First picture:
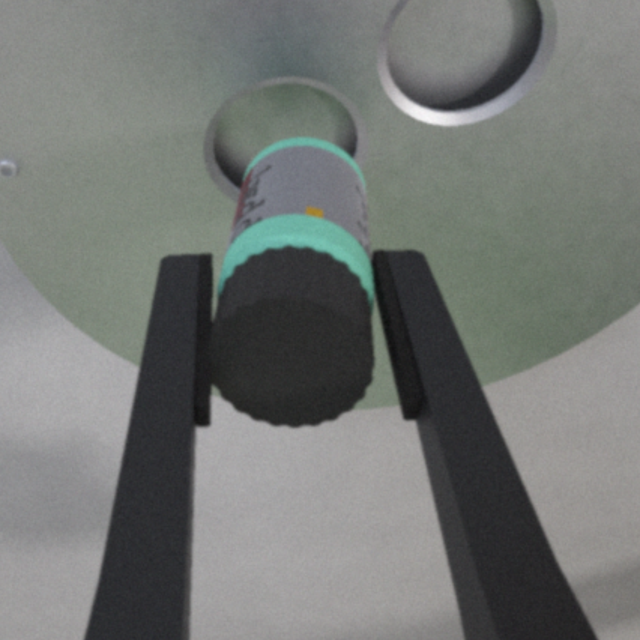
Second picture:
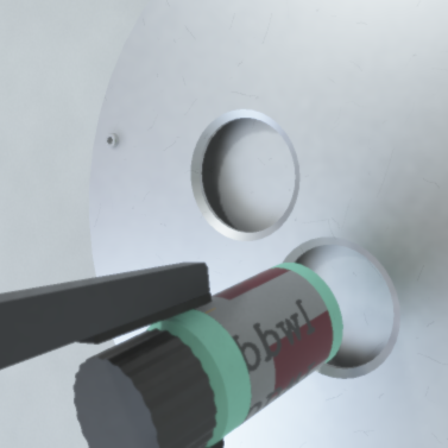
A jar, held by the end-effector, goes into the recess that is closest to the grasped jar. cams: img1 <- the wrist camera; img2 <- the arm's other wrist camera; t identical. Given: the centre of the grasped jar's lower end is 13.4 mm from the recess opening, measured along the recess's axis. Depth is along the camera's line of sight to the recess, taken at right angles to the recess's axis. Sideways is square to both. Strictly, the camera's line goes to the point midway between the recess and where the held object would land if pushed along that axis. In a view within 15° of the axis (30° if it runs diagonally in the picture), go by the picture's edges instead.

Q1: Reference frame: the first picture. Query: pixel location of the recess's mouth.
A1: (286, 150)

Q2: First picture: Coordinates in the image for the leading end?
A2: (303, 189)

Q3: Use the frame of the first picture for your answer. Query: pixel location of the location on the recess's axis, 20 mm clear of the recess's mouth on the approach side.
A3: (293, 211)

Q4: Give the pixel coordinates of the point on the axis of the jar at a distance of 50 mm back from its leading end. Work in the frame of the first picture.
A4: (289, 365)

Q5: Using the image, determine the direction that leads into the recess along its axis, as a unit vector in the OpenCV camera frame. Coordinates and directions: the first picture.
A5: [-0.05, -0.61, 0.79]

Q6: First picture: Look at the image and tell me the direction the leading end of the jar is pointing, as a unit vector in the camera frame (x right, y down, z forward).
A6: [0.08, -0.47, 0.88]

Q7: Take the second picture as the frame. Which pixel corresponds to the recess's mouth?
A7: (332, 307)

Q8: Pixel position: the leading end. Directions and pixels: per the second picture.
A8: (304, 310)

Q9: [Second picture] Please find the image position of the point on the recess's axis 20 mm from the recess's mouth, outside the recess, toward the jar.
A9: (290, 329)

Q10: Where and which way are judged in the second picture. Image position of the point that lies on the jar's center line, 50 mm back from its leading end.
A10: (113, 423)

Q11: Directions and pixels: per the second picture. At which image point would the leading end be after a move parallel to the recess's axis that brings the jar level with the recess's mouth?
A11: (331, 297)

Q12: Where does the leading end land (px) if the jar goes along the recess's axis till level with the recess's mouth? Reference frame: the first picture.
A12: (298, 150)

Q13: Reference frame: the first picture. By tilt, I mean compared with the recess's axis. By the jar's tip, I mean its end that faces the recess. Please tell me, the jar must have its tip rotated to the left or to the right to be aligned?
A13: To the left.

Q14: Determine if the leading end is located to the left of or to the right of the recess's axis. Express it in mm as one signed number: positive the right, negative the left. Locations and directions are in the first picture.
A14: 2.4

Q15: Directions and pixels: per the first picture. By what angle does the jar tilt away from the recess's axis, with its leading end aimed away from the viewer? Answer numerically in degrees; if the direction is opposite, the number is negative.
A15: 10

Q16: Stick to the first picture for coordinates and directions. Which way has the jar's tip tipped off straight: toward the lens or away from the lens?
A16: Away from the lens, by 10°.

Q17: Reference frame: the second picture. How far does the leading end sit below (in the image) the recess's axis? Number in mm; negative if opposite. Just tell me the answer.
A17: -2.3

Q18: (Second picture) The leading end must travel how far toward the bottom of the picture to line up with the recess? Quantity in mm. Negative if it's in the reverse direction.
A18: 2.3
